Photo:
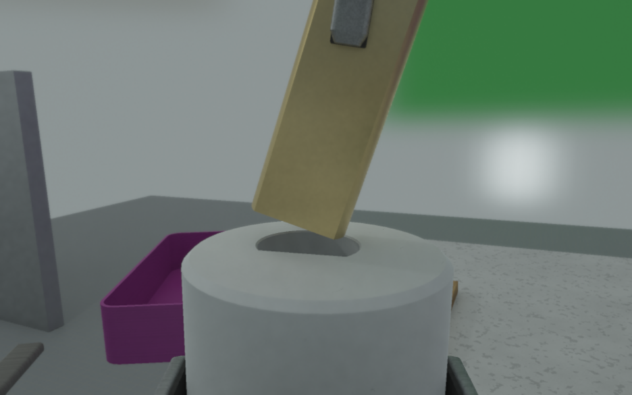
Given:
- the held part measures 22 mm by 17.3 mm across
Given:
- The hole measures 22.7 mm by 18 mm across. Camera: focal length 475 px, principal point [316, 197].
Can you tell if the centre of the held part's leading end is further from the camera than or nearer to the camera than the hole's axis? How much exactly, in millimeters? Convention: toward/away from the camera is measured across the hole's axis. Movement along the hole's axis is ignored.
Further, 2.4 mm
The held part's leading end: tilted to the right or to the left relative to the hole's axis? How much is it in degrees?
Left, 17 degrees
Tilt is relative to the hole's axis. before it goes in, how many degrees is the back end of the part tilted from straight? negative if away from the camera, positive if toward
+4°
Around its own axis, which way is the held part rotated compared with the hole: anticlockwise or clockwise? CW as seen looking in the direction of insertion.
Anticlockwise
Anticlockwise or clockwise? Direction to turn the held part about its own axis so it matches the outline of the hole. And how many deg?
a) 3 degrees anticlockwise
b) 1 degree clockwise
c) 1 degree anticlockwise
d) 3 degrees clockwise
d
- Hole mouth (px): [308, 244]
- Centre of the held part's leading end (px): [298, 218]
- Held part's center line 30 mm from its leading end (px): [341, 87]
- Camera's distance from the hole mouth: 10.6 cm
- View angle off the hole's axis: 73 degrees
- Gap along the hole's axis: 5.4 mm
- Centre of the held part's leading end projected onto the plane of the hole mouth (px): [298, 240]
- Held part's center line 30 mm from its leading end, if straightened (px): [299, 80]
